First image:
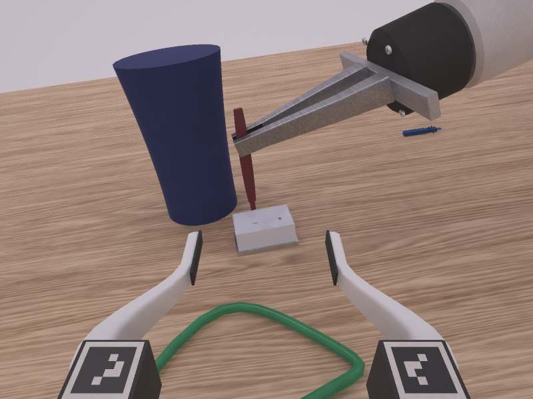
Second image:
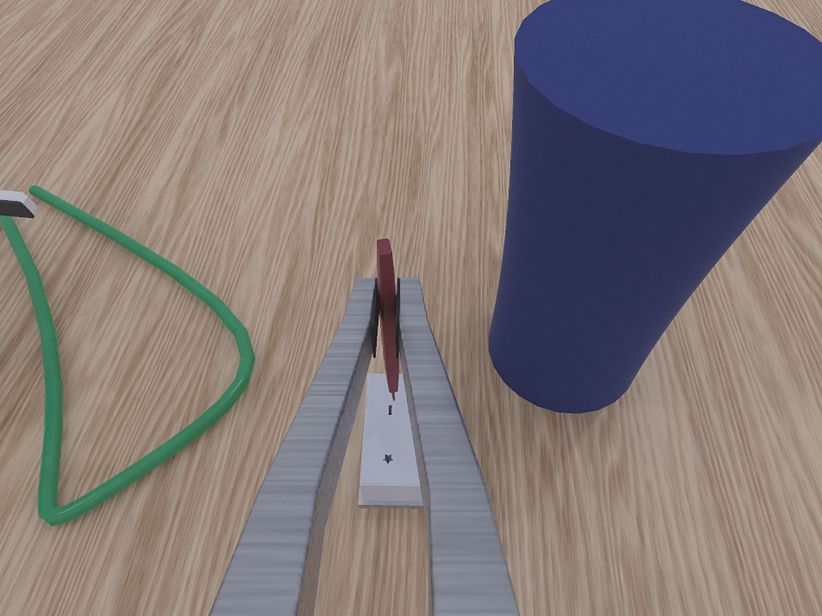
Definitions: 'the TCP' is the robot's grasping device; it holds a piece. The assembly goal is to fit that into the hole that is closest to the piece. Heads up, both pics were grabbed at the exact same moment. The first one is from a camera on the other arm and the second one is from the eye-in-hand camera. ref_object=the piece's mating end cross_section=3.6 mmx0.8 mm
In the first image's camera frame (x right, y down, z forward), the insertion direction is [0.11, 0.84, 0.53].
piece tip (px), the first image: (253, 209)
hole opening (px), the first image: (255, 223)
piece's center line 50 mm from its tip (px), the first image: (243, 145)
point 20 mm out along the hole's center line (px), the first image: (251, 199)
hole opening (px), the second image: (390, 410)
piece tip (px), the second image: (393, 396)
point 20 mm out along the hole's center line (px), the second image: (388, 382)
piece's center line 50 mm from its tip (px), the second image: (387, 308)
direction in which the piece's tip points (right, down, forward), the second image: [0.00, 0.60, 0.80]
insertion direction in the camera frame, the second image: [0.00, 0.60, 0.80]
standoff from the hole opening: 10.8 mm
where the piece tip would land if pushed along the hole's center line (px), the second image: (394, 410)
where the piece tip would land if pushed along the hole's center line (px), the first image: (255, 221)
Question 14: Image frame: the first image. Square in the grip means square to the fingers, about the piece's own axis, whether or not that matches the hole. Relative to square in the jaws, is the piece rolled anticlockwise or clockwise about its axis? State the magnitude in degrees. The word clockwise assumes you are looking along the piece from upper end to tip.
anticlockwise, 11 deg
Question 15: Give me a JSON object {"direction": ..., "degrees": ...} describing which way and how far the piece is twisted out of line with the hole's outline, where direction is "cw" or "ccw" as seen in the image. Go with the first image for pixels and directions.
{"direction": "ccw", "degrees": 12}
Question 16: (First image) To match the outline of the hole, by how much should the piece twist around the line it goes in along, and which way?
Clockwise, 12°.
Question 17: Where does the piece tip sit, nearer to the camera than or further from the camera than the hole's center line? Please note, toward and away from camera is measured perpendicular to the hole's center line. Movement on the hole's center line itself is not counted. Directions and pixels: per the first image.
further
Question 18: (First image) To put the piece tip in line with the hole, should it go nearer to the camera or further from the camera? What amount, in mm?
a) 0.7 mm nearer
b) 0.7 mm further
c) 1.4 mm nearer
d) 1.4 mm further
c
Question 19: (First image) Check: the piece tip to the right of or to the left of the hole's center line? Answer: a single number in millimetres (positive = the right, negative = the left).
0.2
